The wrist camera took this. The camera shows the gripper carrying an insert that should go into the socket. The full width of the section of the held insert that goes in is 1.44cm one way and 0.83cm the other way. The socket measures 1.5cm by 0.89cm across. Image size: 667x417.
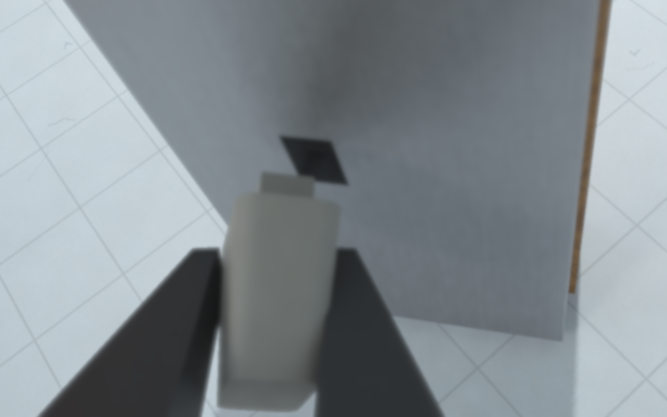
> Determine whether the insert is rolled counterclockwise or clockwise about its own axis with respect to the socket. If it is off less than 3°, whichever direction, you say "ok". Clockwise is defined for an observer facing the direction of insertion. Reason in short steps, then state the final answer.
Across its tip, its midline runs from (256, 189) to (305, 195)
Matched to the socket, that would run from (257, 194) to (305, 191)
So it's rolled about 24° clockwise
So: clockwise
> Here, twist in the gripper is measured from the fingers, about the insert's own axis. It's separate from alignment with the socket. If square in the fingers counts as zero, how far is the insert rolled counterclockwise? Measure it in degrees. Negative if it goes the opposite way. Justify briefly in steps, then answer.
Across its tip, its midline runs from (256, 189) to (305, 195)
Square in the fingers, that would run from (257, 192) to (305, 192)
So it's rolled about 16° clockwise
So: -16
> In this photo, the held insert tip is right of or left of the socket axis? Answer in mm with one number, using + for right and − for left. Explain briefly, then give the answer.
Tip at (281, 192), socket at (315, 161)
Gap along the axis ≈ 6.2 mm
Pushed straight in, it lands at (291, 159)
Its miss has a component of 23.1 px left
Scale that way ≈ 6.11 px/mm
Offset = 23.1 / 6.11 = 3.8 mm
So: -3.8
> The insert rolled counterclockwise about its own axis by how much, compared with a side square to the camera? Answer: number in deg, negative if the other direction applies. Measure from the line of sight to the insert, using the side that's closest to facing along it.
-7
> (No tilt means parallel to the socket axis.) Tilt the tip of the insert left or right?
Right
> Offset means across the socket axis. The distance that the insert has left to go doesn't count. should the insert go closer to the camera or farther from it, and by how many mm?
closer to the camera, 1.7 mm
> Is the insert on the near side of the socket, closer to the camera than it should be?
No
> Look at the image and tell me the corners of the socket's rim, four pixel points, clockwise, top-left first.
(277, 135), (331, 140), (349, 186), (300, 180)
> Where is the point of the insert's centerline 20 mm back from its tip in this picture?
(271, 314)
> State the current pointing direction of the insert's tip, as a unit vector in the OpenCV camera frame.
[0.00, -0.86, 0.50]
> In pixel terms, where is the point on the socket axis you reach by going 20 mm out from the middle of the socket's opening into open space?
(282, 275)
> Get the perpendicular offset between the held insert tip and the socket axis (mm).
4.1
